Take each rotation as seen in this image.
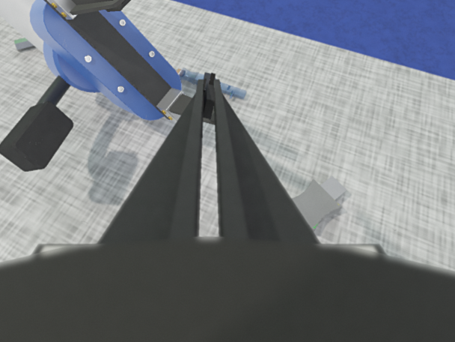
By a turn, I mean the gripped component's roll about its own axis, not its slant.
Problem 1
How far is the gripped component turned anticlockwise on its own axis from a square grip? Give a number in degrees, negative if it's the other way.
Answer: -12
